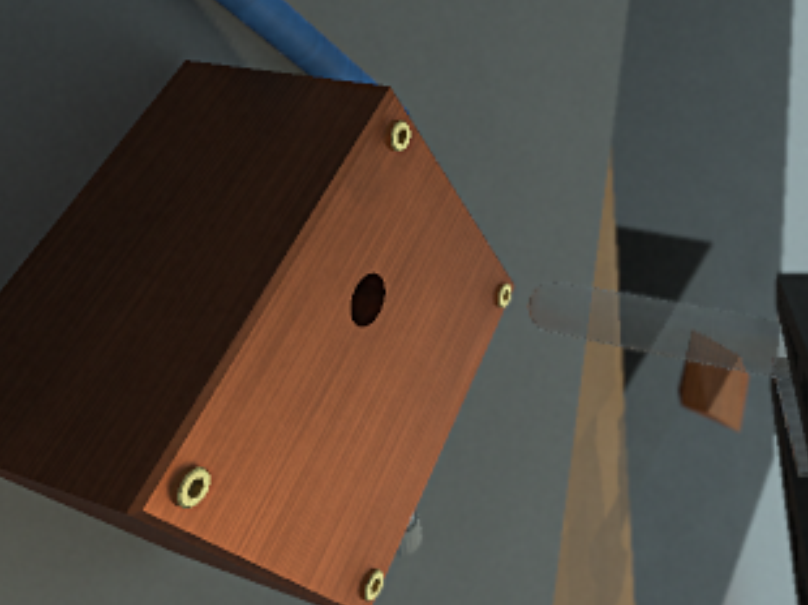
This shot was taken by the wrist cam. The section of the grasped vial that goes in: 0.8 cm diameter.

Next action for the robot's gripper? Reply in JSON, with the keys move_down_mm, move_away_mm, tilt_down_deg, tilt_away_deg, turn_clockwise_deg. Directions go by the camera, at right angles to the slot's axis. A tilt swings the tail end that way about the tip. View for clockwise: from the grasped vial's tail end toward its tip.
{"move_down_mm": 5.1, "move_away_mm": -8.3, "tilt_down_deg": 1, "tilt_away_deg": 6, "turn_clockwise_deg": 0}
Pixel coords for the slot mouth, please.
[368, 299]
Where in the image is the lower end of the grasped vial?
[532, 302]
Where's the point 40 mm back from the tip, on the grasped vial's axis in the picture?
[771, 347]
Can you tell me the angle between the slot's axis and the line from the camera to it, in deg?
55.2 degrees
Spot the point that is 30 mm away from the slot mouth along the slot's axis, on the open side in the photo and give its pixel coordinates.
[535, 337]
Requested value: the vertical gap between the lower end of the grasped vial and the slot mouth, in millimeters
24.3 mm
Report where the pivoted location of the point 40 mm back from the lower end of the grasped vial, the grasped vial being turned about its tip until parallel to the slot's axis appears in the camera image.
[776, 354]
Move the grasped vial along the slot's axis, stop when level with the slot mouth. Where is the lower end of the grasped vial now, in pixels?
[404, 275]
